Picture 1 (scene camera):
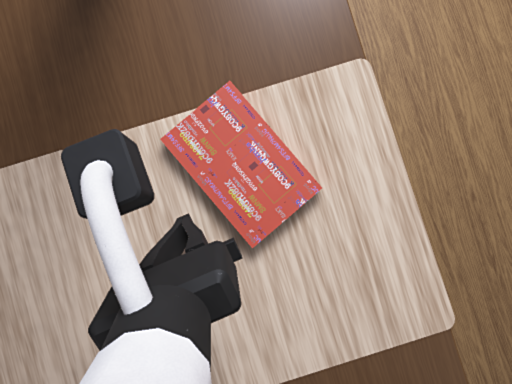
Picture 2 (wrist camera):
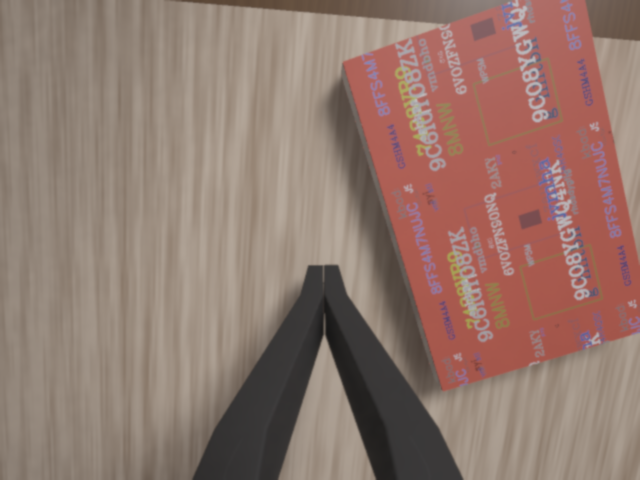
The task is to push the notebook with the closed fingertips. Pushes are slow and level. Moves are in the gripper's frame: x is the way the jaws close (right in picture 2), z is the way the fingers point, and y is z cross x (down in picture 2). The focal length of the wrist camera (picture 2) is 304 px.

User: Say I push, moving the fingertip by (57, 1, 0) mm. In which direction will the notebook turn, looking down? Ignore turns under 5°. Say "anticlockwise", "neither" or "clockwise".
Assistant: anticlockwise

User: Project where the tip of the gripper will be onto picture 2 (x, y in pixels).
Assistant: (461, 285)

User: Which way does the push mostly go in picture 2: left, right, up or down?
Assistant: right

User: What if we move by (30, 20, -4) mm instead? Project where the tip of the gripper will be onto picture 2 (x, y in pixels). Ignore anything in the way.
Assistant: (393, 328)

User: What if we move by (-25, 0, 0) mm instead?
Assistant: (264, 285)

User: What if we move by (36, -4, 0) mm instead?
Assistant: (410, 274)

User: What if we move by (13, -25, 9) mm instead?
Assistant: (354, 218)
